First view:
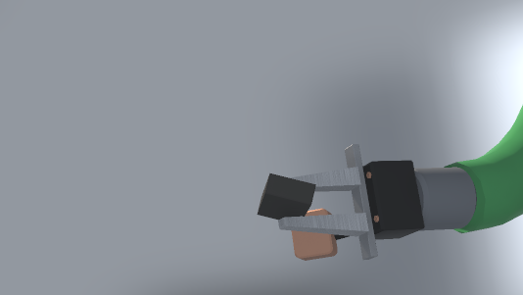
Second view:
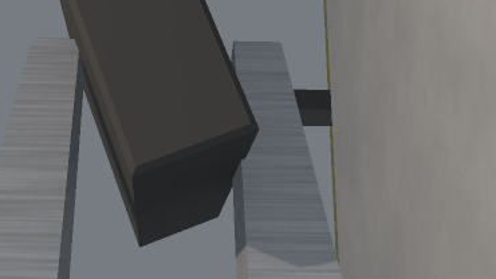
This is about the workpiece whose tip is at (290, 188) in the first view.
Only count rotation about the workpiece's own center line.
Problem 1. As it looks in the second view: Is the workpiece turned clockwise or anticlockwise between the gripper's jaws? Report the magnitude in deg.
anticlockwise, 21°

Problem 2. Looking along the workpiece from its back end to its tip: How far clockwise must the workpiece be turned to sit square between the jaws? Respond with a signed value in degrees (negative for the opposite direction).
21

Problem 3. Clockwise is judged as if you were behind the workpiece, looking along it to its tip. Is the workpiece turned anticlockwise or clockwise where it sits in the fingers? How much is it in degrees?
anticlockwise, 21°
